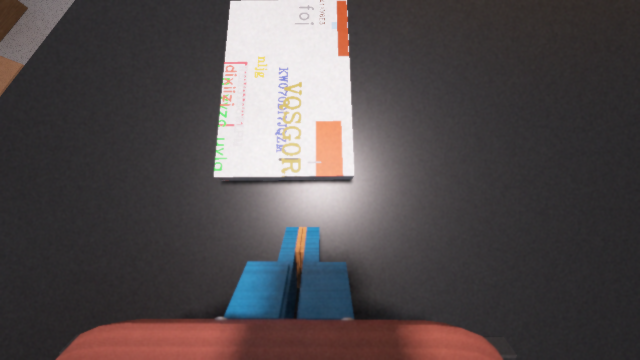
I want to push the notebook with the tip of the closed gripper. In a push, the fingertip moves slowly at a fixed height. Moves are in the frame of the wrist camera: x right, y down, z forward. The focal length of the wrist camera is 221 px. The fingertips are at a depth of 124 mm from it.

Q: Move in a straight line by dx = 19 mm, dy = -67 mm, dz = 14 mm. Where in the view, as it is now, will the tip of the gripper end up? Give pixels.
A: [335, 131]

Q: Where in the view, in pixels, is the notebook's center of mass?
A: [287, 85]

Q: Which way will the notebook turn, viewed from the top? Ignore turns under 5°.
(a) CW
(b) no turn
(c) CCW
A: c
